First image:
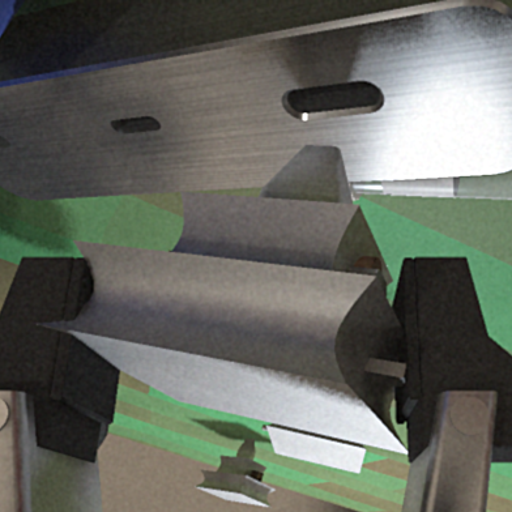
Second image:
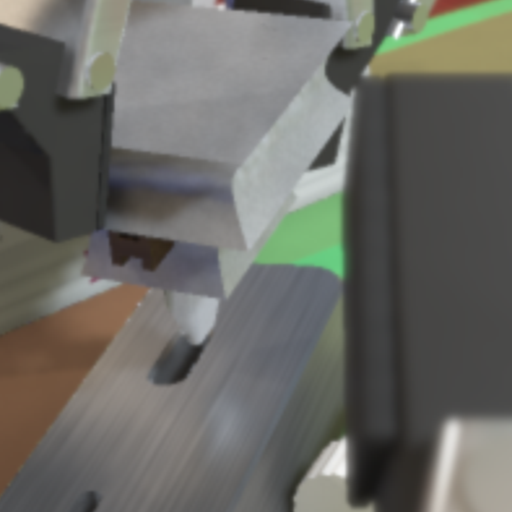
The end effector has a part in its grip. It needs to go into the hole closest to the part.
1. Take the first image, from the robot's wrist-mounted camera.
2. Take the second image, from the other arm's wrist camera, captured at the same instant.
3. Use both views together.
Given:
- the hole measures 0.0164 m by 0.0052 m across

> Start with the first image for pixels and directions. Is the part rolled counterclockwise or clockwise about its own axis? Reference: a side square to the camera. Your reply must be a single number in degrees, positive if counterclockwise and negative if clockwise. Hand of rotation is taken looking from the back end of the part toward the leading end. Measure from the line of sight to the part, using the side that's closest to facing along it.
+30

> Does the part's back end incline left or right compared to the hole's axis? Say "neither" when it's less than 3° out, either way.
neither

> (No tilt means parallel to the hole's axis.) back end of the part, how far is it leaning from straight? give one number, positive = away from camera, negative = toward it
+6°

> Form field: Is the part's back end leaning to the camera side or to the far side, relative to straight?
The back end leans 6° to the far side.

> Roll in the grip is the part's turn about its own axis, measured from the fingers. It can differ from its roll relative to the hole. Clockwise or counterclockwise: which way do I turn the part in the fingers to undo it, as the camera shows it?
clockwise

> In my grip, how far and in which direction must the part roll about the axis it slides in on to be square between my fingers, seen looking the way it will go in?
17° clockwise

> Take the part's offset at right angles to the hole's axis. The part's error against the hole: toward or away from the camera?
Away

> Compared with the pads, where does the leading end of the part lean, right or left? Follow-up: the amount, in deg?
Right, 15°

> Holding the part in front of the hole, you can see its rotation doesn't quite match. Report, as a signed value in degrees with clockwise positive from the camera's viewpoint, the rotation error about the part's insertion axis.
+5 degrees

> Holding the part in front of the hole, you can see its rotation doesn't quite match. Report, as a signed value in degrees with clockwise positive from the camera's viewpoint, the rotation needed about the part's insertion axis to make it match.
-5 degrees
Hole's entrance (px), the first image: [331, 101]
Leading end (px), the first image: [322, 149]
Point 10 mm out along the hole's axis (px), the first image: [316, 147]
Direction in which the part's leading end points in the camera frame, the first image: [0.27, -0.90, 0.33]
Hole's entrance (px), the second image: [181, 354]
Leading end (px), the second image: [201, 332]
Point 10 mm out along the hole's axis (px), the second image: [172, 297]
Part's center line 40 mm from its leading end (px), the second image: [179, 92]
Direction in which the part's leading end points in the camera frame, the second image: [0.05, 0.86, 0.51]
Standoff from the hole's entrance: 5.5 mm
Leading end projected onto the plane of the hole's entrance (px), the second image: [206, 363]
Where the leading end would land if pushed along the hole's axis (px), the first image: [329, 125]
